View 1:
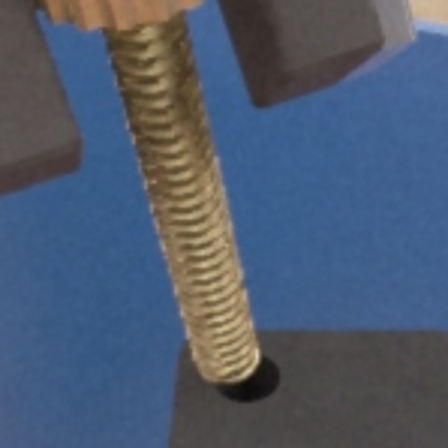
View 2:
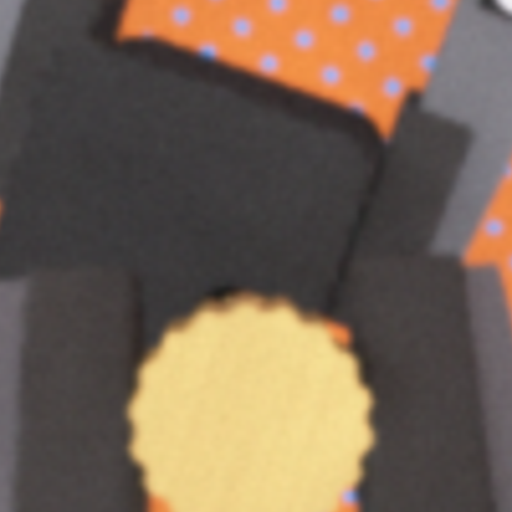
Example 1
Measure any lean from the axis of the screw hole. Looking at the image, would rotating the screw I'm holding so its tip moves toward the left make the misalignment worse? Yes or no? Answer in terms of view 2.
Yes

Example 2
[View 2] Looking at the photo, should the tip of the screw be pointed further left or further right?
It should be pointed further right.

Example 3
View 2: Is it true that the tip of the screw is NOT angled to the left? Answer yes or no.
no

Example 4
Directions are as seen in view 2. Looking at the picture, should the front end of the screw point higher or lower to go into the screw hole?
higher

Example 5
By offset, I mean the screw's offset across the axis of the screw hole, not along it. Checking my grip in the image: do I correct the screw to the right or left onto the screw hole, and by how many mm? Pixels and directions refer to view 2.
Left, 1.7 mm

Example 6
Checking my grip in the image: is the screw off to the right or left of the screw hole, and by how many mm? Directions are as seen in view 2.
Right, 1.7 mm
